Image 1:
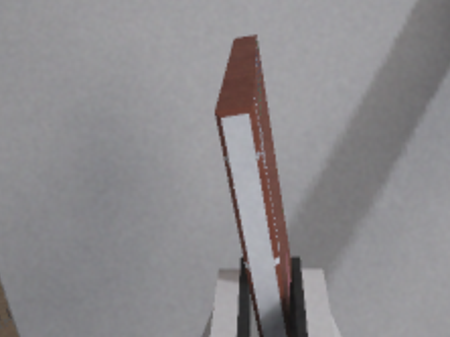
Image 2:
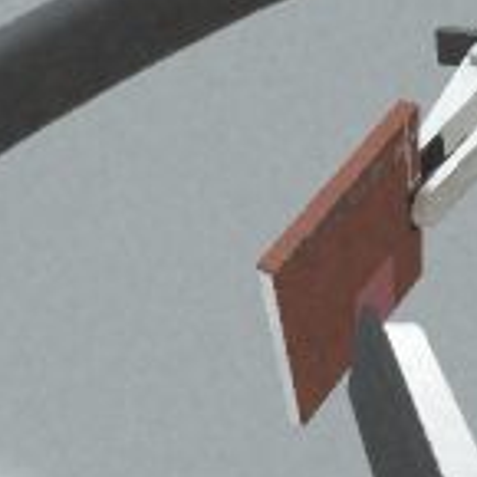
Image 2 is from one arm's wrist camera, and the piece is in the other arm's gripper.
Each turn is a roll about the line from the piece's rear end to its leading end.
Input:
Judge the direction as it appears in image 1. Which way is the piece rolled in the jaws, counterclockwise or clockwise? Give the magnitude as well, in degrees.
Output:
9.0° counterclockwise
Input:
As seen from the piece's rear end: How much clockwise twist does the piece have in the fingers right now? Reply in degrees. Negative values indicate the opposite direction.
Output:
-9.0
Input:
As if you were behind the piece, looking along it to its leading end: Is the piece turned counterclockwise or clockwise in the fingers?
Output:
counterclockwise
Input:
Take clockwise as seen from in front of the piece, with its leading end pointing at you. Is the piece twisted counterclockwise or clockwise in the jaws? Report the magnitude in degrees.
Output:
9.0° clockwise
